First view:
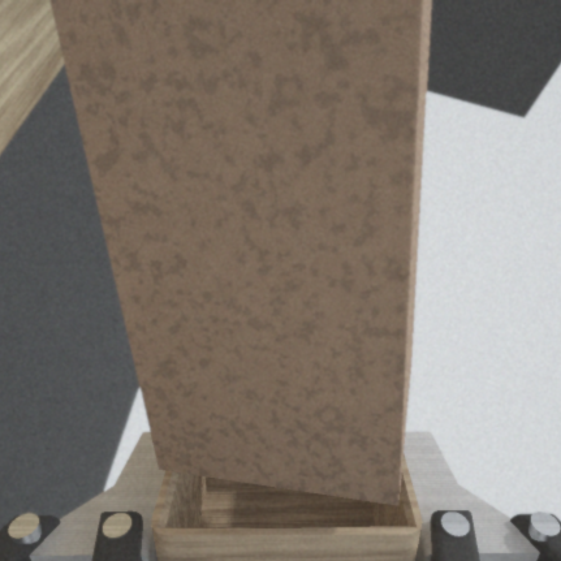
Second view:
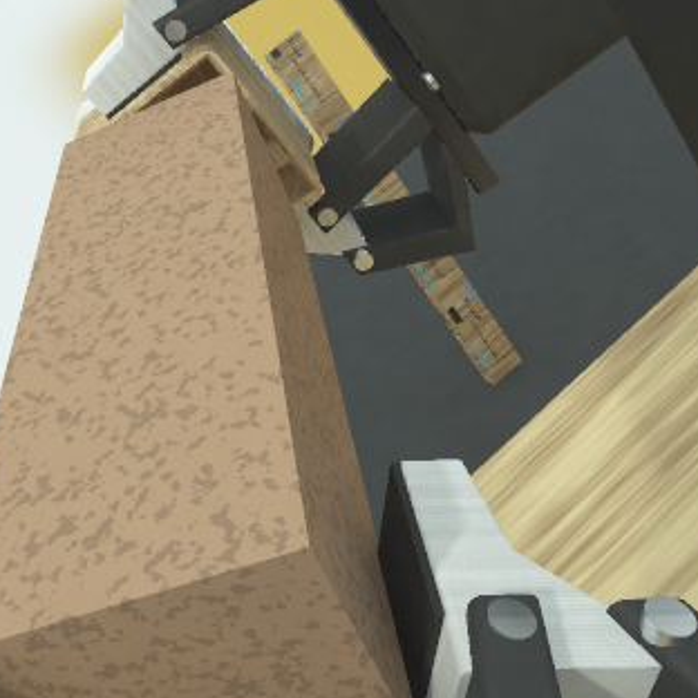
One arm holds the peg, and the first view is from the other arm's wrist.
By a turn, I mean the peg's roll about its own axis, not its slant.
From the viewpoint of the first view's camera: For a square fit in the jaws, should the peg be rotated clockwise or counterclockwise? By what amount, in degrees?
23 deg clockwise
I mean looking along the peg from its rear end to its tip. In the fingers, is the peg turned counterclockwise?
Yes
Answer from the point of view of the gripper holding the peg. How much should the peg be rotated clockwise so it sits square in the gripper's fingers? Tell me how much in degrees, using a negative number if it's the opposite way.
23
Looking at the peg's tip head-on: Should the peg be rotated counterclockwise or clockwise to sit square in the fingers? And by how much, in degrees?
23 deg counterclockwise
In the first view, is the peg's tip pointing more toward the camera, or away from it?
Away
